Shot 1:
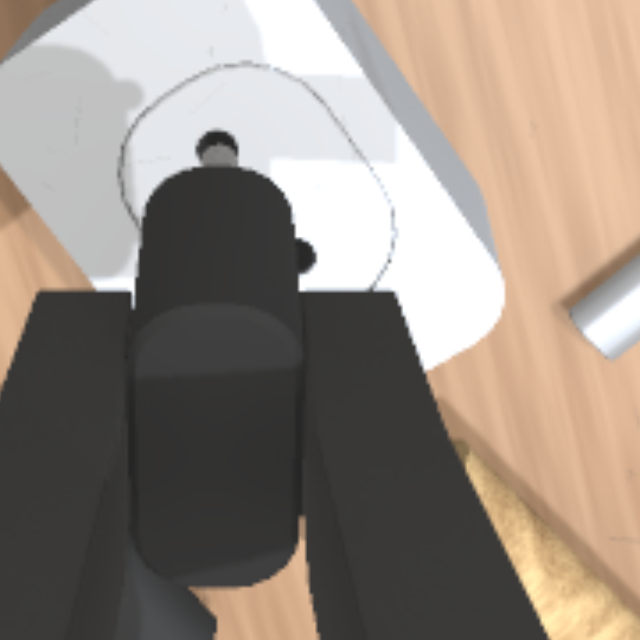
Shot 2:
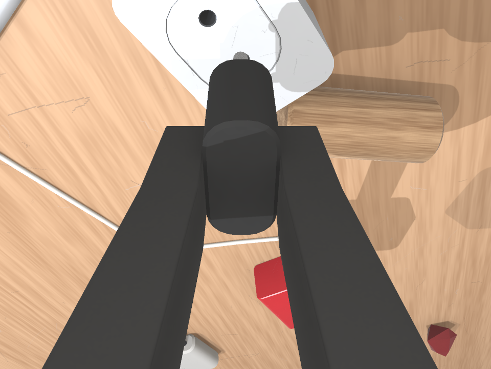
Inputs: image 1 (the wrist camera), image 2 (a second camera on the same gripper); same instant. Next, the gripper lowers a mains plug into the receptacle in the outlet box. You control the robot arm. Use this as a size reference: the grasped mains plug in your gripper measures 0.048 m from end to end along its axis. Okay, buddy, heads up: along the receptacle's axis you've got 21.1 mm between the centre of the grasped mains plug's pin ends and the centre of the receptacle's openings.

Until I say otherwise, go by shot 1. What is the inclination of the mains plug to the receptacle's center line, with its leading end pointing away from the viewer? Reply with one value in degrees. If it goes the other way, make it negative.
-5
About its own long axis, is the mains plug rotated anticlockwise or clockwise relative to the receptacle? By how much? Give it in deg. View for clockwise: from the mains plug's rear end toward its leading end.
Clockwise, 36°
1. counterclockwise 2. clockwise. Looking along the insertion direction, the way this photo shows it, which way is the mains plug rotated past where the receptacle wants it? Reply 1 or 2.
2
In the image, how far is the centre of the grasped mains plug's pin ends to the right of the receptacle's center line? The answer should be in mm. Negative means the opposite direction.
-4
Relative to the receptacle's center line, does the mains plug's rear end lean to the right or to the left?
Right
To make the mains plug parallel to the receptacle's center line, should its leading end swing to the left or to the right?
Right
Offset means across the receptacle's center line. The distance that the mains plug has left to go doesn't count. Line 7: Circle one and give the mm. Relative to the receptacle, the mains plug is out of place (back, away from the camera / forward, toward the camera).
Forward, toward the camera, 4 mm
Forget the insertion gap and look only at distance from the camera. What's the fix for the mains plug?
Move it away from the camera.
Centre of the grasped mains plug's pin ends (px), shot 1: (219, 227)
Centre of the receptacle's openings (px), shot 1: (256, 204)
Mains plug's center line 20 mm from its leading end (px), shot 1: (217, 310)
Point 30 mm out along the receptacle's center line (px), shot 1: (242, 292)
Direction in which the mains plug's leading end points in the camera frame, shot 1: [0.01, -0.44, 0.90]
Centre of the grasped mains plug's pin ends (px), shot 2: (240, 86)
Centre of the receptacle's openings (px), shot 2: (225, 40)
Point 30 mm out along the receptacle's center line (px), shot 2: (230, 90)
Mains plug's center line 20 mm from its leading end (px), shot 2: (241, 121)
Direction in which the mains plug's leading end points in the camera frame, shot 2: [-0.01, -0.64, 0.77]
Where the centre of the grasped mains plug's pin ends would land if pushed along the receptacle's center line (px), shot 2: (235, 52)
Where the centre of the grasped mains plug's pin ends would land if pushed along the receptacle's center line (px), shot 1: (231, 171)
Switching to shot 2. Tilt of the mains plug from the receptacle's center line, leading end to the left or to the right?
Right
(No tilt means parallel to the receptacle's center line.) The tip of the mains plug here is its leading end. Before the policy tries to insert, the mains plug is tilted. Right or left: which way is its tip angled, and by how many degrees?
Right, 4 degrees
